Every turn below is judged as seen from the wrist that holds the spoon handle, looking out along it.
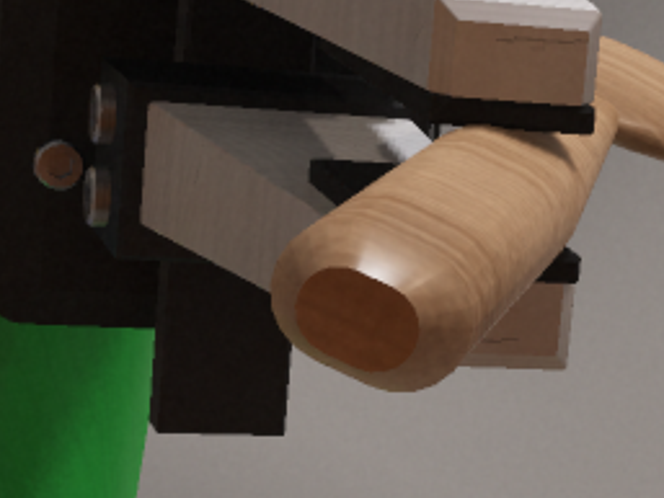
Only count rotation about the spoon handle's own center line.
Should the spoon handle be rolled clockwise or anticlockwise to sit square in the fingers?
clockwise
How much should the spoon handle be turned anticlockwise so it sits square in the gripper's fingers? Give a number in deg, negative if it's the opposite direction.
-18.9
